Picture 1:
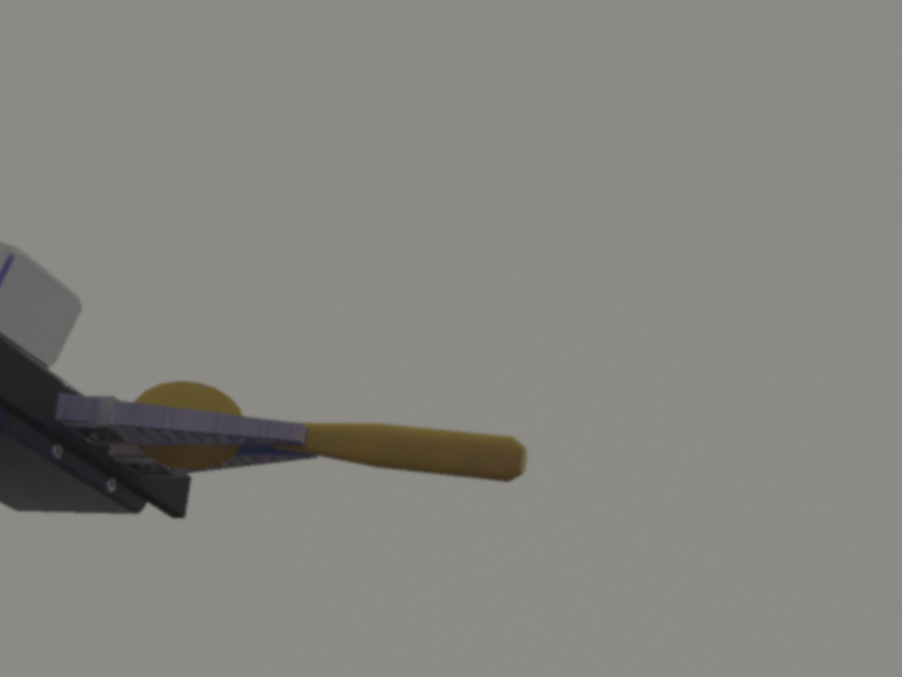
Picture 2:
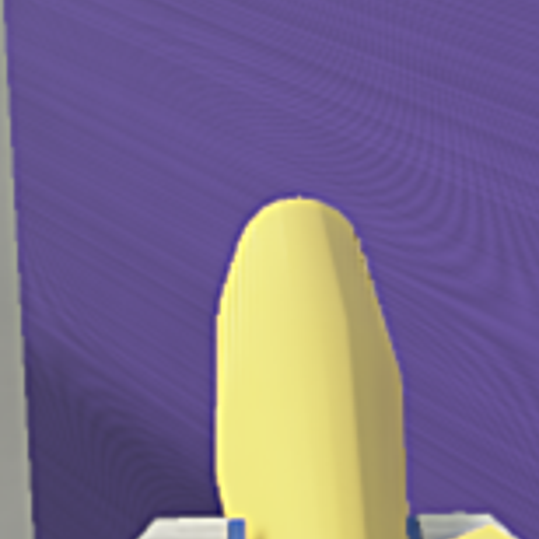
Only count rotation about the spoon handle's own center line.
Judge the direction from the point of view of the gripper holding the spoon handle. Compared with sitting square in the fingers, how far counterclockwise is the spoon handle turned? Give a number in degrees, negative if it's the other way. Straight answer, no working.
-18
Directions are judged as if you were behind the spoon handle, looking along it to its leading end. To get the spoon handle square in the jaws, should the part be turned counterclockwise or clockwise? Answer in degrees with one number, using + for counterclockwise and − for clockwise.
18
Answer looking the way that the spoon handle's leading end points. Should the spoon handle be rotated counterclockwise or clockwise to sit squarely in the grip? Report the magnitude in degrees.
Counterclockwise, 18°
